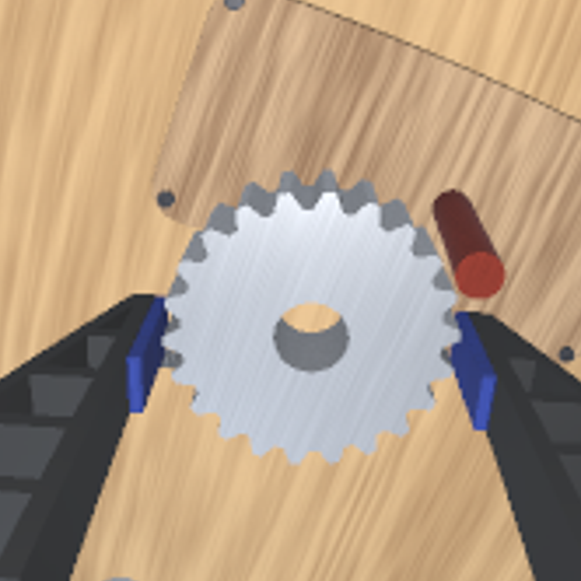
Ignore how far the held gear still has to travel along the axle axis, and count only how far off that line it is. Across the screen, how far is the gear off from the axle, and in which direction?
35 mm to the left
